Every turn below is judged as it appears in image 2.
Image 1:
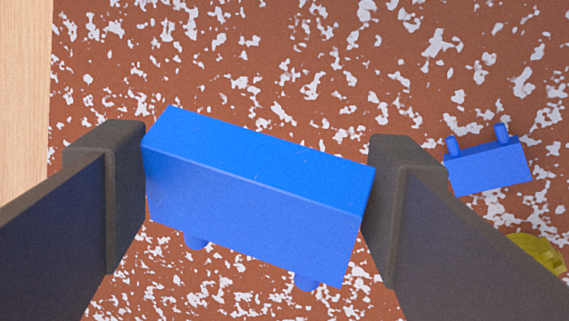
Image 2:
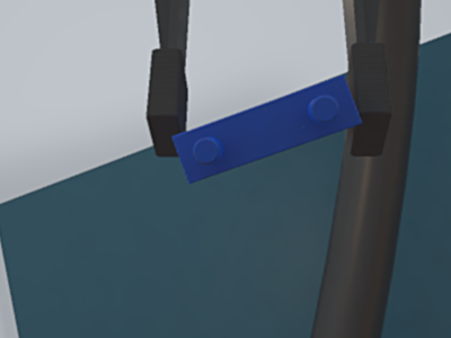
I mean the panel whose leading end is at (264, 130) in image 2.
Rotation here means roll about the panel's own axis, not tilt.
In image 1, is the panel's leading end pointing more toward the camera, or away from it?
Away
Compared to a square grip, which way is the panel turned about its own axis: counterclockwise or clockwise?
Counterclockwise
